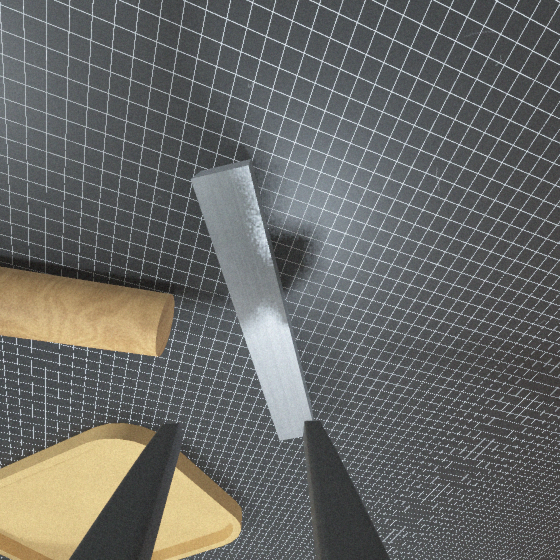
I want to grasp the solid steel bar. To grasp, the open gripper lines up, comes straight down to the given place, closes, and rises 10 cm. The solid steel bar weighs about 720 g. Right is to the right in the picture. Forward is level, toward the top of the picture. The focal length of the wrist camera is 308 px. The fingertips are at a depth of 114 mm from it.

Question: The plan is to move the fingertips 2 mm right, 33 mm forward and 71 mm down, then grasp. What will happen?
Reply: It swings in the fingers, since they grip too far from its center of mass.
